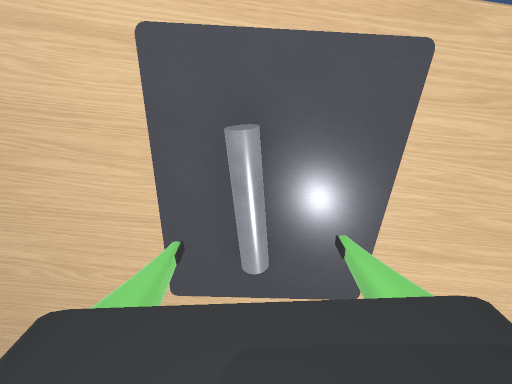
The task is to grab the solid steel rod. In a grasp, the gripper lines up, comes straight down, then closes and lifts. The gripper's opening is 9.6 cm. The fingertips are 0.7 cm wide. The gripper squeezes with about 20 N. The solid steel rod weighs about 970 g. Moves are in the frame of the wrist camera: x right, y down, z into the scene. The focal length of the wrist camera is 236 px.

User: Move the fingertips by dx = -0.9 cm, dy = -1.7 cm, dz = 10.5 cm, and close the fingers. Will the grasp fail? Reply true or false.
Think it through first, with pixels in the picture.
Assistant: Open fingertips: [205, 207] and [294, 204]
Their height above the table: 0.8 cm
Way in: clear.
The fingers overlap it by 2.4 cm from their tips.
Width at the pads: 3.1 cm
Once gripped, the pads press on it head-on.
Weight: about 970 g
Center of mass: [249, 204], 0.6 cm horizontally from the middle of where it's gripped
The pads can hold that.
Answer: false
